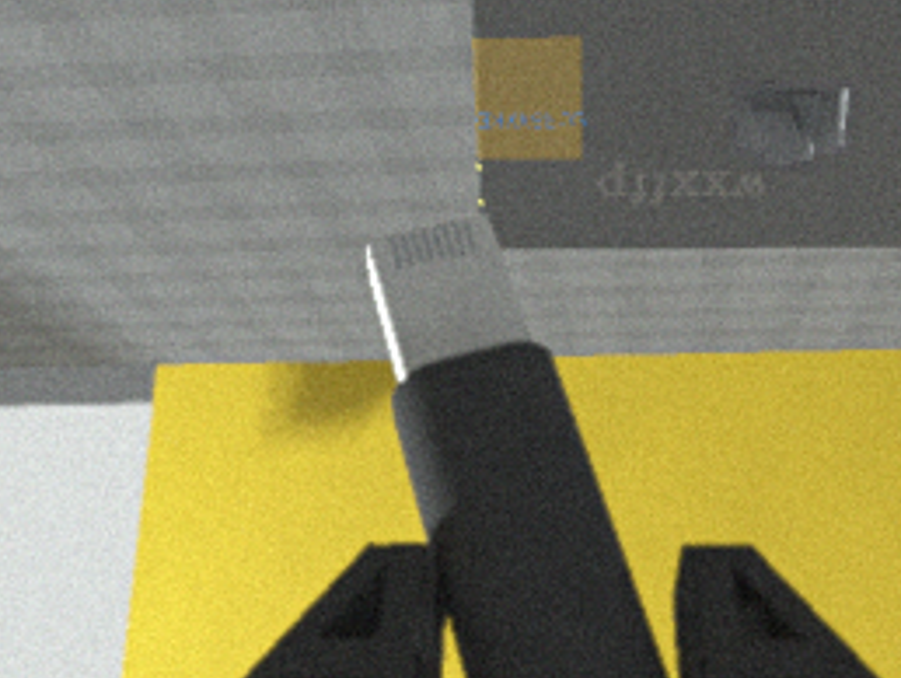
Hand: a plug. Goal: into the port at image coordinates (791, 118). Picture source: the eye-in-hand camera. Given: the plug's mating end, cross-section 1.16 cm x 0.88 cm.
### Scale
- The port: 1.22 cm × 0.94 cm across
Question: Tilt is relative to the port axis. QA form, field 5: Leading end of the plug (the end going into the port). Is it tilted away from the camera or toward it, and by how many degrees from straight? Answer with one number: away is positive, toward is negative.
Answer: -31°

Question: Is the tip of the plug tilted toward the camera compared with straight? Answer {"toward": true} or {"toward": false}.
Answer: {"toward": true}

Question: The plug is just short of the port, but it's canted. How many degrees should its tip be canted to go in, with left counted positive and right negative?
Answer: -14°

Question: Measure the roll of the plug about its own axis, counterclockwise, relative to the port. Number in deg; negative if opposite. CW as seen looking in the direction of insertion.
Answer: 0

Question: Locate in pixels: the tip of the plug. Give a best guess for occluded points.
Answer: (427, 244)

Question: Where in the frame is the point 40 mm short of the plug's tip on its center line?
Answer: (559, 662)

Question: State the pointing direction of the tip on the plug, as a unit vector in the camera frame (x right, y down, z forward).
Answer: [-0.29, -0.80, 0.53]

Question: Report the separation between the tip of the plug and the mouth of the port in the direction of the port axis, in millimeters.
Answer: 28.2 mm

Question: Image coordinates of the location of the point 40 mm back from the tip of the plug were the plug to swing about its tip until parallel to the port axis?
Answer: (373, 547)

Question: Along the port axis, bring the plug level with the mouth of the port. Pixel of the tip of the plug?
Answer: (448, 121)
